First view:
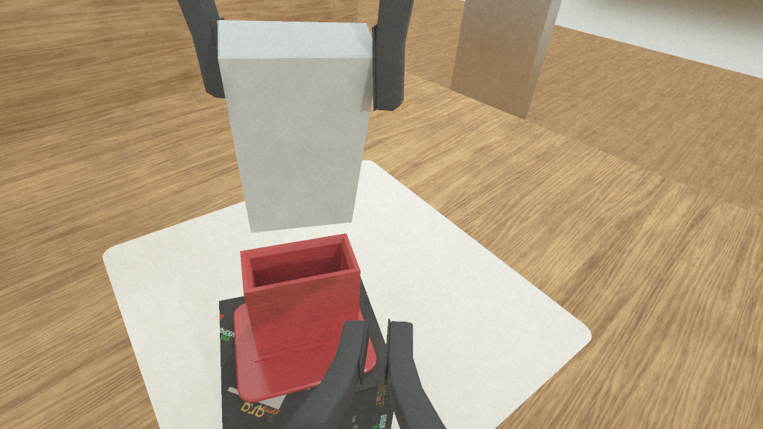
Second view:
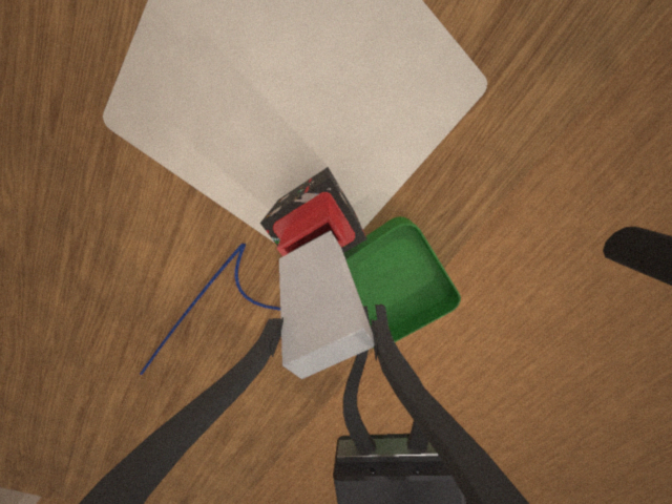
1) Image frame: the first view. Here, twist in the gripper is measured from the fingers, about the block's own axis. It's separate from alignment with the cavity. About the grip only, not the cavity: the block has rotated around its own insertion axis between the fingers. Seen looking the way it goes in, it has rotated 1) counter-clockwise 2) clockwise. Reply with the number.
1

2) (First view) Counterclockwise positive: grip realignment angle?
-25°

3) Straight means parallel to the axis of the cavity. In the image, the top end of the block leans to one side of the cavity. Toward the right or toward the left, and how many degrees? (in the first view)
Toward the right, 2°

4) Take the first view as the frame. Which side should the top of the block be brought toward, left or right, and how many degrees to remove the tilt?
Left, 2°

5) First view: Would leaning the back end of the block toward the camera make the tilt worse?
Yes

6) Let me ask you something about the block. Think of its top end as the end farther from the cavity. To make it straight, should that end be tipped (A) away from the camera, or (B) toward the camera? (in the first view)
A

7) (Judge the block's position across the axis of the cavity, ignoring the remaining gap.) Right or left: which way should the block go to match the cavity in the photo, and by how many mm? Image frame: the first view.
Left, 2.4 mm

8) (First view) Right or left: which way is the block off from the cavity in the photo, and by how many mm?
Right, 2.4 mm

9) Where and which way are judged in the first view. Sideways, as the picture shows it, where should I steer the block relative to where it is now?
Further left

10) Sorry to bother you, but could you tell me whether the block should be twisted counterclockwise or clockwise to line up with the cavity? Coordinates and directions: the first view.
Counterclockwise

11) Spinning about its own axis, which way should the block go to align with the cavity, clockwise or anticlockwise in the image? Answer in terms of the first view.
It should go anticlockwise.

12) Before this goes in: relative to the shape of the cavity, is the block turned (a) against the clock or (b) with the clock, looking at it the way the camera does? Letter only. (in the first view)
b

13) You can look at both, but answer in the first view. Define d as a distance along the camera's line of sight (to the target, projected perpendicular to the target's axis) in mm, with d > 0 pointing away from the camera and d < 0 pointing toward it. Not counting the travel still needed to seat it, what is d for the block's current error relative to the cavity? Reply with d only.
4.1

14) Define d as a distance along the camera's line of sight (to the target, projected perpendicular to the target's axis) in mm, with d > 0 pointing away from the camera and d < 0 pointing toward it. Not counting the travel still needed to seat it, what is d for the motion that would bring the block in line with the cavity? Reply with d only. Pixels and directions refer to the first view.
-4.1

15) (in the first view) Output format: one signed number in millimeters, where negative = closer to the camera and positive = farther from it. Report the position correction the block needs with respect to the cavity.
-4.1
